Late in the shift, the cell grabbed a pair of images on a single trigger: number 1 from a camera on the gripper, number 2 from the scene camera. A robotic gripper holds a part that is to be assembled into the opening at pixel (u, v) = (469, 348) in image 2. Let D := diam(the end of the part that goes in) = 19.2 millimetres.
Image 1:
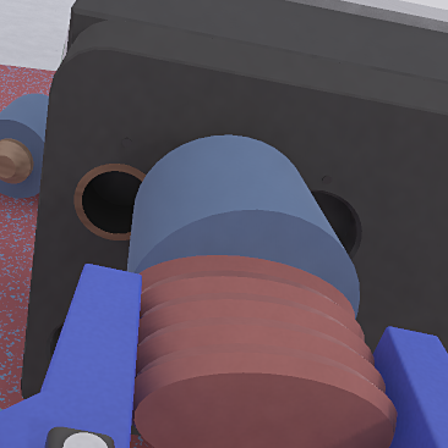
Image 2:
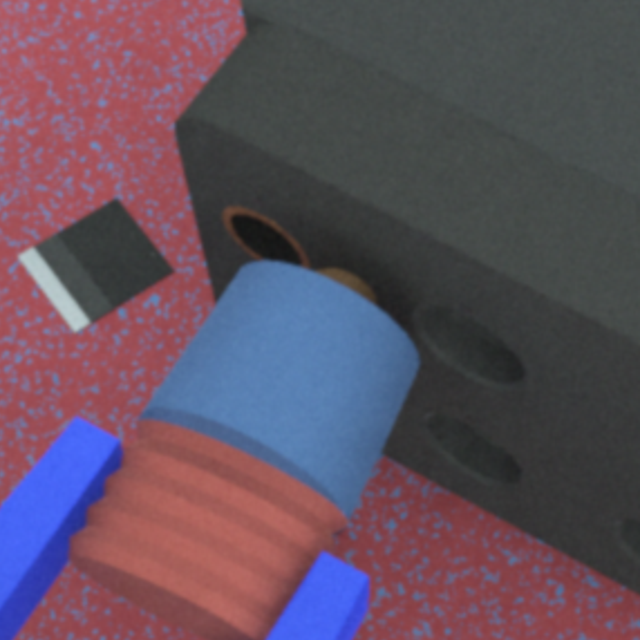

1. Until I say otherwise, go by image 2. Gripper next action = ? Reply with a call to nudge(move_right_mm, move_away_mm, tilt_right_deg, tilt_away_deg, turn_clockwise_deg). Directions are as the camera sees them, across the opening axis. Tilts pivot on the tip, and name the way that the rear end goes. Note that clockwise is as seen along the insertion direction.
nudge(23.9, 0.3, -6, 0, 0)

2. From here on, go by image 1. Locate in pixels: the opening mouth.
(308, 237)

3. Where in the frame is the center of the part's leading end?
(216, 196)

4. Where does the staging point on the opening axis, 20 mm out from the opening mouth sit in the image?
(320, 286)

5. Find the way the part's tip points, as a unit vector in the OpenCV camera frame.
[-0.06, -0.55, 0.83]

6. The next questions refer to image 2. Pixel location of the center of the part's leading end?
(348, 285)

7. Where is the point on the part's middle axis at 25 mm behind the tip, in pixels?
(282, 402)

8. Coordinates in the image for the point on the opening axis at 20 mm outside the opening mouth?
(409, 436)

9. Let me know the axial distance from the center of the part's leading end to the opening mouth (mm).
3.4

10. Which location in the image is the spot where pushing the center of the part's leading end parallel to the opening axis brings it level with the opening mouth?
(359, 271)

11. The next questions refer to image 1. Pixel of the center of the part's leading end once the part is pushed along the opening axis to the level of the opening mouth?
(216, 189)
